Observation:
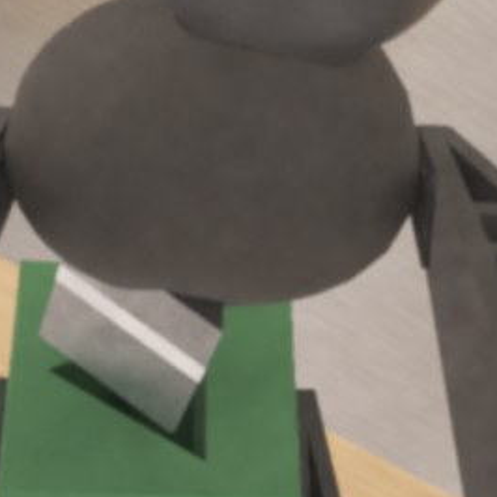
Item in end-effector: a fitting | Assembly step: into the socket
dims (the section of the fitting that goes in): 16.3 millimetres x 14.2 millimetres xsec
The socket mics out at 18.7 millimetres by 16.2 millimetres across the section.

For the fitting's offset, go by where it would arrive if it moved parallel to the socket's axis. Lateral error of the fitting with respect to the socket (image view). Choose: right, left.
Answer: Left
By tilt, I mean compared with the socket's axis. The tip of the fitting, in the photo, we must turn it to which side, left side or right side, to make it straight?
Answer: right
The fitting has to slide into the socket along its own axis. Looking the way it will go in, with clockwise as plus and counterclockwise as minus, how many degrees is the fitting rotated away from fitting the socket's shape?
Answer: +3°
